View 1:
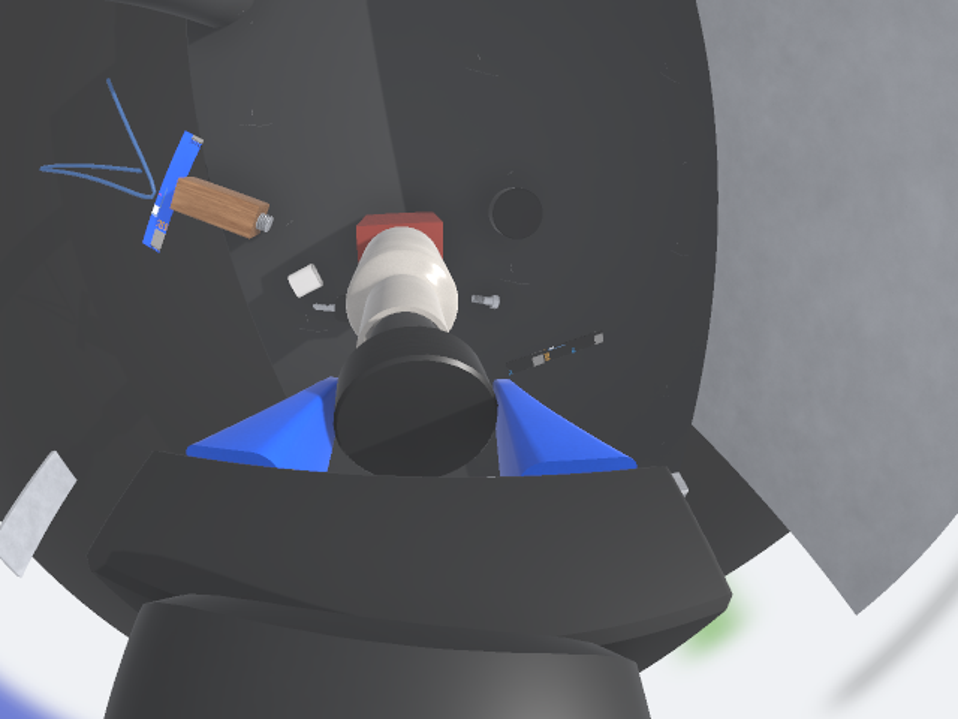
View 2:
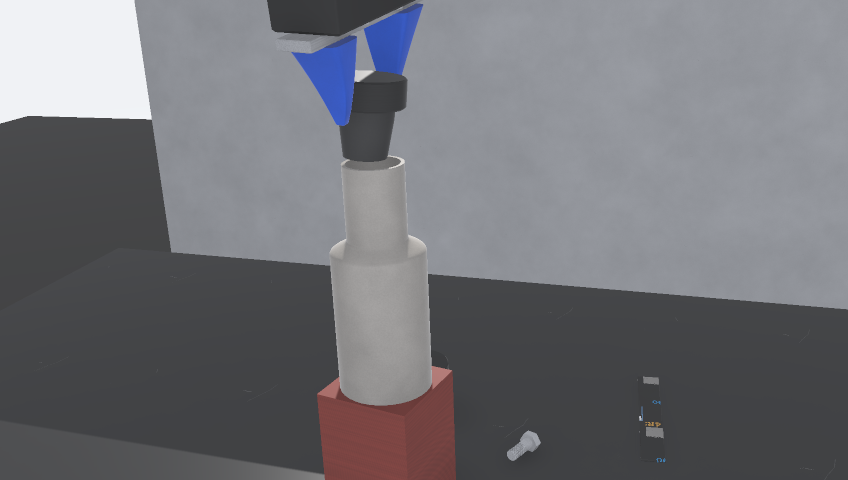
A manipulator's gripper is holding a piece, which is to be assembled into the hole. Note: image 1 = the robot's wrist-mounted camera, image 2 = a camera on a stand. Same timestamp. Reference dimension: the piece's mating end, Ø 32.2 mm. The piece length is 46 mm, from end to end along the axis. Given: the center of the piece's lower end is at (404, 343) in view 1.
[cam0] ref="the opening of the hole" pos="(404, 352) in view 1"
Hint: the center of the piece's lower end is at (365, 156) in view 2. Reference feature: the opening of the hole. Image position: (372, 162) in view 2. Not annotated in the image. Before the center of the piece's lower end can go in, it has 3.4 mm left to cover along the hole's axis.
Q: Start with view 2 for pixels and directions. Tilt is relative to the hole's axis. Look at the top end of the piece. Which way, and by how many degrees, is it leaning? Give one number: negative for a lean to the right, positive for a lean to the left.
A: -5°

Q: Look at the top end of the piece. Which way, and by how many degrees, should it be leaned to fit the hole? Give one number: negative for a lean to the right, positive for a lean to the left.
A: +5°

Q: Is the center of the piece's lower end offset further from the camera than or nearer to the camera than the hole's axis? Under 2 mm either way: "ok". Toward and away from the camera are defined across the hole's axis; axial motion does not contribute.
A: Further

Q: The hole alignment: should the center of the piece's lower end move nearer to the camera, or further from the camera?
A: Nearer

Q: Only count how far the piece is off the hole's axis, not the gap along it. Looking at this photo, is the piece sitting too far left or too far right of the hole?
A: It's sitting too far left.

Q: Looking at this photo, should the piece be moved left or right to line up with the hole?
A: It should be moved right.

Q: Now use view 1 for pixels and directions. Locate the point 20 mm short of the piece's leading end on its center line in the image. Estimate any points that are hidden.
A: (408, 374)

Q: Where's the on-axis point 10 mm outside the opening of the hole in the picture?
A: (405, 364)

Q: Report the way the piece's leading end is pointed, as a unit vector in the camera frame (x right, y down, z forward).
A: [-0.24, -0.53, 0.81]

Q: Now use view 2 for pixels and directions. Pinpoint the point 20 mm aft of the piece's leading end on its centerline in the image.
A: (366, 122)

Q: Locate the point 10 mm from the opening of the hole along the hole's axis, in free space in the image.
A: (371, 145)

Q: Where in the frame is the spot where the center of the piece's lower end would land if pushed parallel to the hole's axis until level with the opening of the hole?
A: (365, 161)

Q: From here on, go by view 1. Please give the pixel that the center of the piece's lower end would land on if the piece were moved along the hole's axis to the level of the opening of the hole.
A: (404, 339)
